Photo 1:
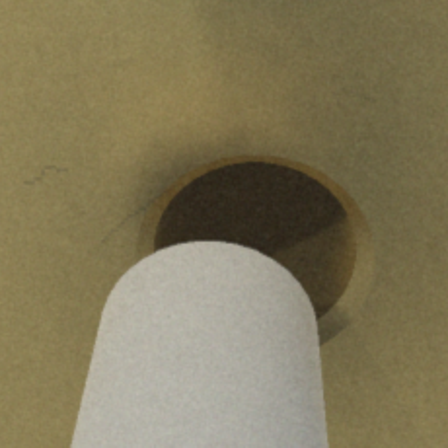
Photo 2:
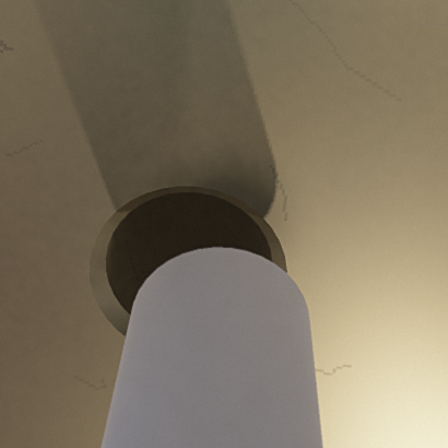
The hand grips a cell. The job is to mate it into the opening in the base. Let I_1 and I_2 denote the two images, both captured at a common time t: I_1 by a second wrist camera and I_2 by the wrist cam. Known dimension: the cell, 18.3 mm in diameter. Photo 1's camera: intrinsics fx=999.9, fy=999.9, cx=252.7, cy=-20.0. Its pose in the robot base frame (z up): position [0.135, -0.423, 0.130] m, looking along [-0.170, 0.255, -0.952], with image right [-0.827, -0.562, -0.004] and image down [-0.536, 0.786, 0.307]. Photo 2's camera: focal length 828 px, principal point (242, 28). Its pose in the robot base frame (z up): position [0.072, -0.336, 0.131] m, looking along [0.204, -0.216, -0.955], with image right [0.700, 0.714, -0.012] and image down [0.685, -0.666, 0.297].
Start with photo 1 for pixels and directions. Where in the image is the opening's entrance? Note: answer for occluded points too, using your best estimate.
(254, 262)
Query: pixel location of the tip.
(209, 332)
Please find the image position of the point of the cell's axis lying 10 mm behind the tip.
(203, 418)
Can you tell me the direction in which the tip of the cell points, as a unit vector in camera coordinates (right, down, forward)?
[0.00, -0.31, 0.95]
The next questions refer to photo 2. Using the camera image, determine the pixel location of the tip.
(220, 323)
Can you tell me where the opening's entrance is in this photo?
(188, 274)
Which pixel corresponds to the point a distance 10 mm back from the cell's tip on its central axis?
(216, 393)
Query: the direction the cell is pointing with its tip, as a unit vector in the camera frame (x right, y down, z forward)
[0.01, -0.30, 0.95]
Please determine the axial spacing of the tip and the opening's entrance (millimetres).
8.9 mm
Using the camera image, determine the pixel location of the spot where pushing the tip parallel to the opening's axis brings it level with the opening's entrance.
(223, 273)
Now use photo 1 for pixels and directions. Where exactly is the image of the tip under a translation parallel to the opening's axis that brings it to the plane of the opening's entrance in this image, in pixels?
(213, 271)
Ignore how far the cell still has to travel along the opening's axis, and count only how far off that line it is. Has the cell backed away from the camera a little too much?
Yes
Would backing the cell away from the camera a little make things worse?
Yes
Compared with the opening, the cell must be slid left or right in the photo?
Right
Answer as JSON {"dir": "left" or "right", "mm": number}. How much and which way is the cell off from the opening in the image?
{"dir": "left", "mm": 3.8}
